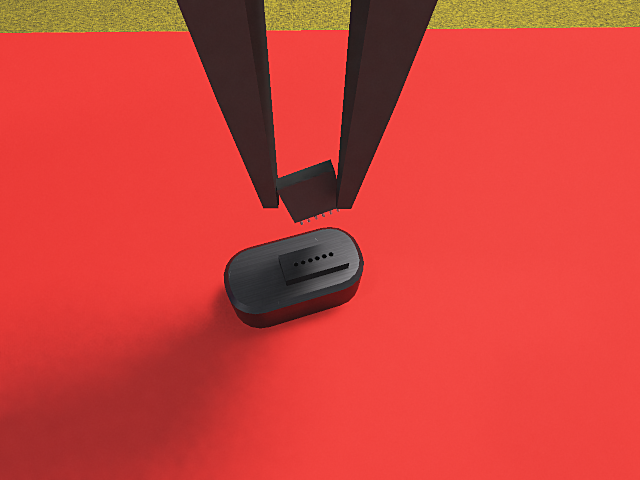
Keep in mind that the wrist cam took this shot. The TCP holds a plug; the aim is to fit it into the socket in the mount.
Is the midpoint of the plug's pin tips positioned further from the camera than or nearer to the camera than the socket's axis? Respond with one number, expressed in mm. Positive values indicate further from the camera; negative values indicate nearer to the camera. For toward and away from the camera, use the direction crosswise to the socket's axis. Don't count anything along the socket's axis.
9

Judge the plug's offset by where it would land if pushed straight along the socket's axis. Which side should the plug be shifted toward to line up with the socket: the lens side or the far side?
the lens side

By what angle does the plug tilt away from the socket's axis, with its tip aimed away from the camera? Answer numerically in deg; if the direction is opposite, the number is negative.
9

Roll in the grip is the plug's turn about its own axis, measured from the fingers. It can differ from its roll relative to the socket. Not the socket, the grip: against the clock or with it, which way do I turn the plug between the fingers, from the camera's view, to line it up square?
with

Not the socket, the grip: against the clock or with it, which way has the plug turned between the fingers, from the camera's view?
against

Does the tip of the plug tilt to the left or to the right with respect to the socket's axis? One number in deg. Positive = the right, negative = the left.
10

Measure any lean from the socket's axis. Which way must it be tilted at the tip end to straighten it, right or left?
left
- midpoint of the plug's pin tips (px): (320, 217)
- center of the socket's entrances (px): (313, 259)
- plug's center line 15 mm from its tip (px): (312, 197)
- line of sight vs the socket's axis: 26°
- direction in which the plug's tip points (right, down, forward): [0.15, 0.33, 0.93]
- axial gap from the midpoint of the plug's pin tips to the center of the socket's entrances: 12 mm
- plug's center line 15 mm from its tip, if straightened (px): (321, 190)
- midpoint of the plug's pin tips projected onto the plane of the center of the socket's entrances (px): (319, 235)
